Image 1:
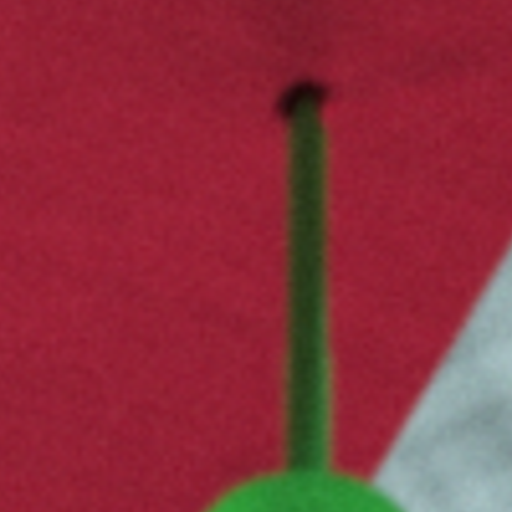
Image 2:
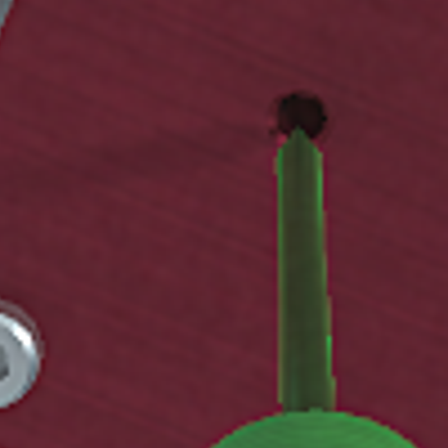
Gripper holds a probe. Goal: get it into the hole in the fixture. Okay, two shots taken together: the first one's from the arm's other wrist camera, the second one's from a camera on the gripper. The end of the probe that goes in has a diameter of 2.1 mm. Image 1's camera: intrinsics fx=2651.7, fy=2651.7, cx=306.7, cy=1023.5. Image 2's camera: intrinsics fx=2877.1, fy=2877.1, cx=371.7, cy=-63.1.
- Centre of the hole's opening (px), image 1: [305, 106]
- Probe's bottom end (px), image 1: [307, 100]
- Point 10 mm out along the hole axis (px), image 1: [328, 221]
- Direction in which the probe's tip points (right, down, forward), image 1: [0.00, -0.80, 0.61]
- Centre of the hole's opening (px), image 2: [299, 121]
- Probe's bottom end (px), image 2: [297, 131]
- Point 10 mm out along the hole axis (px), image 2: [276, 209]
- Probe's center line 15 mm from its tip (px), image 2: [302, 274]
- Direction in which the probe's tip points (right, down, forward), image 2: [-0.04, -0.36, 0.93]
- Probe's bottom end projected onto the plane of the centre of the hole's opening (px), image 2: [297, 129]
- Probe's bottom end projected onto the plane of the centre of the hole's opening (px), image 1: [306, 98]
